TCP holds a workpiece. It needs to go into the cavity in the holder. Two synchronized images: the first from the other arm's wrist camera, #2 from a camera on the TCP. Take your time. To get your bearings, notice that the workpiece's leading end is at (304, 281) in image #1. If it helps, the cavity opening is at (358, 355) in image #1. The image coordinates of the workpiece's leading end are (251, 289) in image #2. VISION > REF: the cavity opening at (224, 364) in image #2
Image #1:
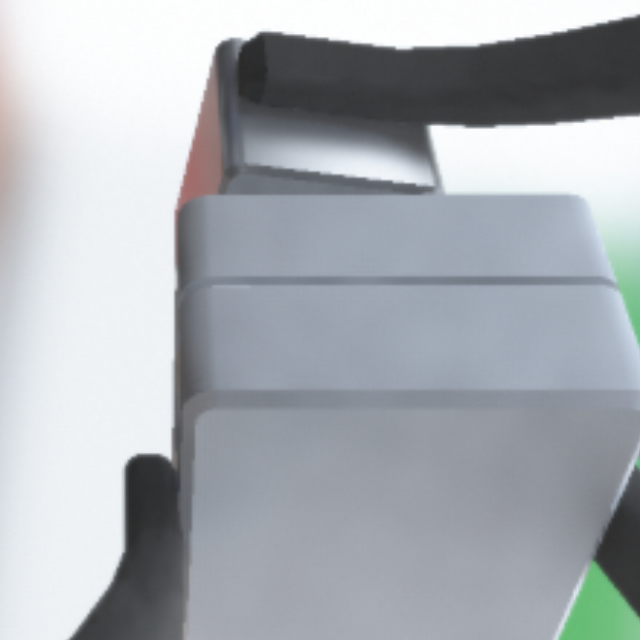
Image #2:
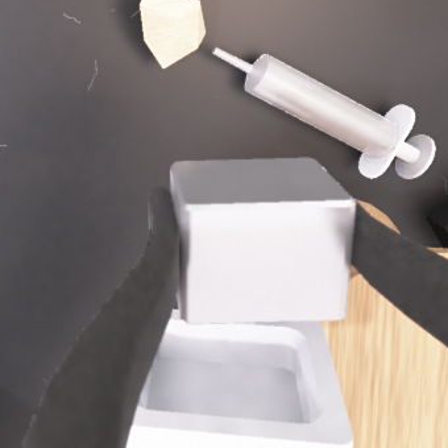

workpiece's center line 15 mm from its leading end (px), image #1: (294, 193)
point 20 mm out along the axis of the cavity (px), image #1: (338, 222)
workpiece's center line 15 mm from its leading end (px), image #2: (253, 222)
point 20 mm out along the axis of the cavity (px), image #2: (226, 278)
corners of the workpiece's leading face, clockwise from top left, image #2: (173, 263), (306, 259), (344, 320), (184, 325)
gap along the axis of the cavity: 16 mm
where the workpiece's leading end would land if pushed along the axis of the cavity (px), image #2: (248, 355)
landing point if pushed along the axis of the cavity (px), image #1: (317, 388)

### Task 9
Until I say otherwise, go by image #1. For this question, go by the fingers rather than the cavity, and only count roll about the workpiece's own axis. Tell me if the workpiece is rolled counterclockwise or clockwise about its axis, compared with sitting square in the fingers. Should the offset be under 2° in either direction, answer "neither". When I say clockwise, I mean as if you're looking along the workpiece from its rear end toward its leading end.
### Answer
neither

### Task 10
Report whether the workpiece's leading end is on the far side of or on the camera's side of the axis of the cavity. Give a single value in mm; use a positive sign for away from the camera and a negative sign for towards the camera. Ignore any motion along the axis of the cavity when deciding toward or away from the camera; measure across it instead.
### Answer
4

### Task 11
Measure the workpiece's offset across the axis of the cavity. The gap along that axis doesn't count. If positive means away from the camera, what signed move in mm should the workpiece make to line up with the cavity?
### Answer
-4 mm

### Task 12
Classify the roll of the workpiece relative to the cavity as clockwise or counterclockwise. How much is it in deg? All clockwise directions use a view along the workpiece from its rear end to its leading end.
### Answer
9° counterclockwise

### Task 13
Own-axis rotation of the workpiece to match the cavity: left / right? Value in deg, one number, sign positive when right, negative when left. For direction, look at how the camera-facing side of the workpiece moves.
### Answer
-9
